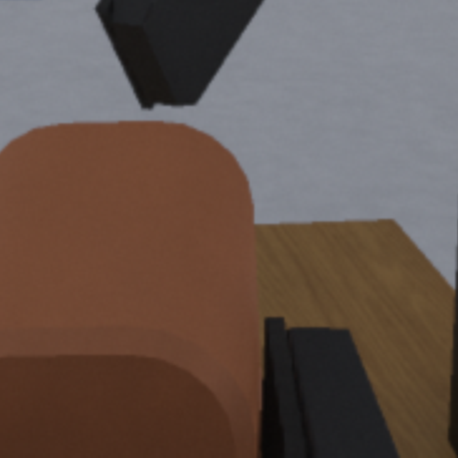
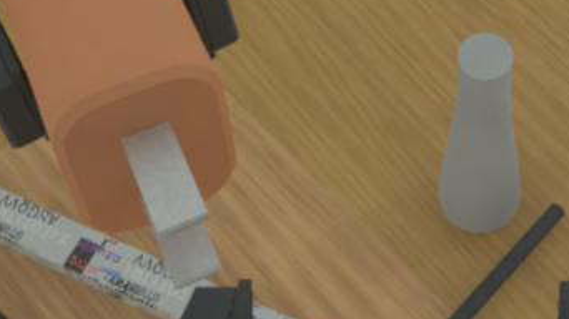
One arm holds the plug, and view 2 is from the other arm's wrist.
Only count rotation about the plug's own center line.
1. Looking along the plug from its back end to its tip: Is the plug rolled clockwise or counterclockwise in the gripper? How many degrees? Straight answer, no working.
4° counterclockwise
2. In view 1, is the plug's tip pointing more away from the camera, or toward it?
away
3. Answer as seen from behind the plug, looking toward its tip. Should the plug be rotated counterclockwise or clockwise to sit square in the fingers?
clockwise
